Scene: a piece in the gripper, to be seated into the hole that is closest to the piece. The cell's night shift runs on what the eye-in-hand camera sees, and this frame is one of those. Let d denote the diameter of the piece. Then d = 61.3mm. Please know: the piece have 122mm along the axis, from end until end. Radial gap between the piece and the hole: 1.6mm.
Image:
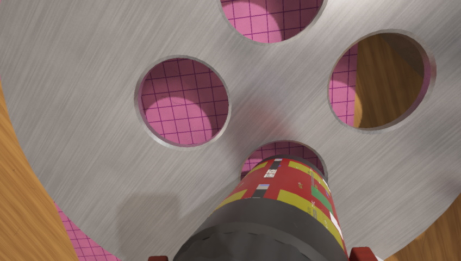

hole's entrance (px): [282, 181]
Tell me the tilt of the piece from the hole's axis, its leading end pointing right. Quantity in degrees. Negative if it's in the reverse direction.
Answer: +11
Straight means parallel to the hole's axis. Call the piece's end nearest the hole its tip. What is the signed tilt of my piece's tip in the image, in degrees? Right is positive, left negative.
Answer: 11°
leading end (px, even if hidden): [285, 195]
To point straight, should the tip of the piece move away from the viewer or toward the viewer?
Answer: toward
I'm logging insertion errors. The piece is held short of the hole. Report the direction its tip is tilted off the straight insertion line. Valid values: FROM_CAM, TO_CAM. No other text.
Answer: FROM_CAM
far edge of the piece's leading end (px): [294, 232]
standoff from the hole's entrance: 10.3 mm
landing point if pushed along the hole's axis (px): [283, 187]
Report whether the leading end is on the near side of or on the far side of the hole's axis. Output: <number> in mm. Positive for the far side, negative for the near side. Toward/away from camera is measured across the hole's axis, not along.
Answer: +5.3
